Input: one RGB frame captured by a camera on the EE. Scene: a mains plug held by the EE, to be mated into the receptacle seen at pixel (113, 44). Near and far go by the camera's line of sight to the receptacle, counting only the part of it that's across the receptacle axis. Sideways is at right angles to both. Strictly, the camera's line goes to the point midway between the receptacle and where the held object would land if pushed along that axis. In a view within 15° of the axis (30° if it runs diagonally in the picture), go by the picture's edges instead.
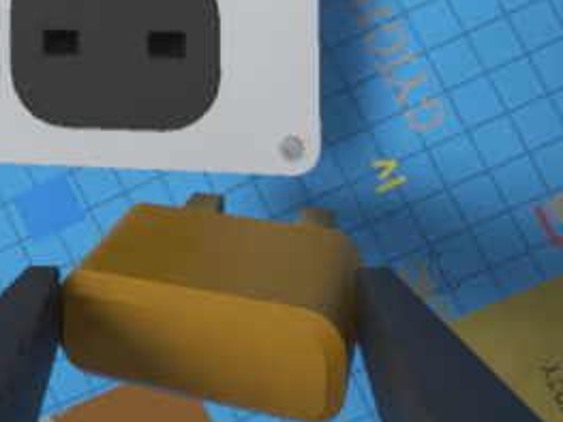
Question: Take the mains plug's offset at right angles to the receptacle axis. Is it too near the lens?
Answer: No
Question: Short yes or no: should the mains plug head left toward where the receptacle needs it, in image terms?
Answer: Yes
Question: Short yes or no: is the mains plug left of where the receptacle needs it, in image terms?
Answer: No
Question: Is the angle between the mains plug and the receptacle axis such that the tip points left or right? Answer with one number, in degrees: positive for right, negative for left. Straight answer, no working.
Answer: 10
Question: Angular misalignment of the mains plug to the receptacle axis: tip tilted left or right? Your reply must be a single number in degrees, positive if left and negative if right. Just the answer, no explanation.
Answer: -10
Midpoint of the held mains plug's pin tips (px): [263, 210]
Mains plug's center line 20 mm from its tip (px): [236, 260]
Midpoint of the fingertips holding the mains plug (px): [207, 301]
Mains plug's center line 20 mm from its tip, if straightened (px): [258, 264]
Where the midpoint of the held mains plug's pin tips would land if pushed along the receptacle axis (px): [264, 204]
